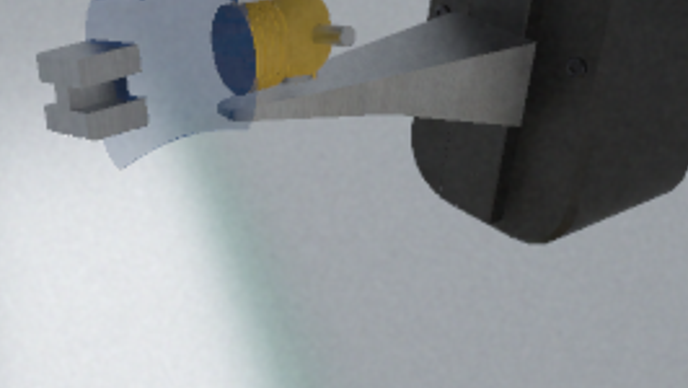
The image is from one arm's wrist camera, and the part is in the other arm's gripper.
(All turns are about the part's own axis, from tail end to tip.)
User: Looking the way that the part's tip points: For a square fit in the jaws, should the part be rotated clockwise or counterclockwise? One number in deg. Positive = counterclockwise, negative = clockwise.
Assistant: 16
